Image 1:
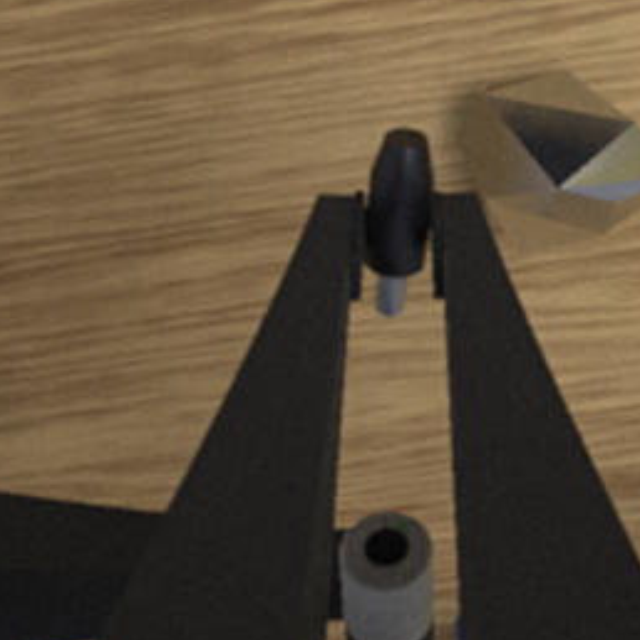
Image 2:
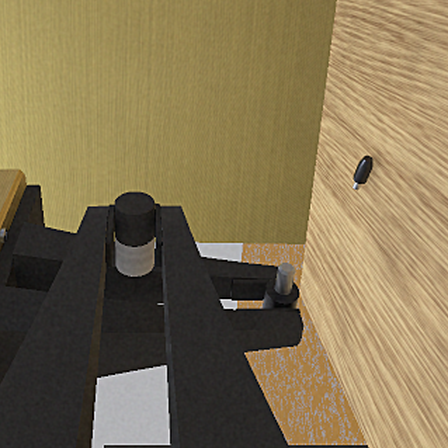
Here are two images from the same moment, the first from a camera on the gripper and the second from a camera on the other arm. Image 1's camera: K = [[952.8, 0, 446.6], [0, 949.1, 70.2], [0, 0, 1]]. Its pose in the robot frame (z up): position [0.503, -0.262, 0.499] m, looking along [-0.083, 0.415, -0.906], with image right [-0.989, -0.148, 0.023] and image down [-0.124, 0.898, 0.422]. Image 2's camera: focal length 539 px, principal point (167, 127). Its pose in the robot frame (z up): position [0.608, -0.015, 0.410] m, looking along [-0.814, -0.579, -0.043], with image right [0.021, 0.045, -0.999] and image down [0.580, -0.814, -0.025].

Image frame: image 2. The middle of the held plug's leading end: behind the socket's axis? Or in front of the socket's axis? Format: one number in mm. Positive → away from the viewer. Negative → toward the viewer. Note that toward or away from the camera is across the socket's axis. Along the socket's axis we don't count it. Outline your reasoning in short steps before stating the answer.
Image 2: tip at (287, 267), socket at (135, 264)
Image 1: tip at (389, 310), socket at (386, 547)
Let g be the gap along the axis, d the offset away from image 2's camera, and s the offset to the right in image 2
s ≈ 48.7 mm
In image 2 it looks 2.1 mm out along the axis: 0.75 g - 0.65 d + 0.12 s = 2.1
In image 1 it looks 2.1 mm across the axis (right is positive): 1.0 d - 0.08 s = 2.1
Solving: g = 0.2 mm, d = 6.0 mm
Answer: 6.0

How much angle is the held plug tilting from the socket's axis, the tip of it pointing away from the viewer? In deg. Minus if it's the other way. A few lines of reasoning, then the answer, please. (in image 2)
Tip at (287, 267)
10 mm back along its center line: (283, 288)
If it were straight, that would be at (283, 290)
The difference has a component of 2.3 px away from the viewer
At about 2.16 px/mm, that's 2.3 / 2.16 = 1.1 mm
Its rear end leans asin(1.1 / 10) = 6° that way, so its tip points toward the viewer
Answer: -6
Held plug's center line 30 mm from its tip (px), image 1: (403, 164)
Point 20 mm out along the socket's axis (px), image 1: (381, 432)
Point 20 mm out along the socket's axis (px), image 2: (135, 310)
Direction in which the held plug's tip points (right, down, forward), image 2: [0.02, -0.84, -0.55]
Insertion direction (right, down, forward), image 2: [0.02, -0.89, -0.45]
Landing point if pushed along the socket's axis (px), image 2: (287, 266)
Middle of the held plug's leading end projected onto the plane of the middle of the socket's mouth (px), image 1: (389, 312)

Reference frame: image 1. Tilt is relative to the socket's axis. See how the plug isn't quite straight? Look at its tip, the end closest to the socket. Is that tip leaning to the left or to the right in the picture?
Left

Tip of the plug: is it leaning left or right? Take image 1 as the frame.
Left.
